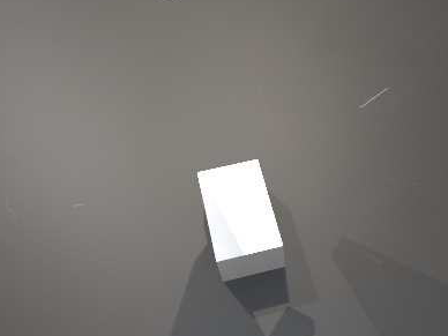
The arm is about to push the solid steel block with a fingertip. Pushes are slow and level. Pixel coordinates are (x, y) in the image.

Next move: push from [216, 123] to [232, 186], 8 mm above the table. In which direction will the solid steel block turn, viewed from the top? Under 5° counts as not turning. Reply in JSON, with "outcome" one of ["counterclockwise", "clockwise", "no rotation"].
{"outcome": "no rotation"}

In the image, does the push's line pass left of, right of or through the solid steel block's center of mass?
Through it

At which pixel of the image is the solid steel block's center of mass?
[240, 219]

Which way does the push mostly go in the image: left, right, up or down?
down
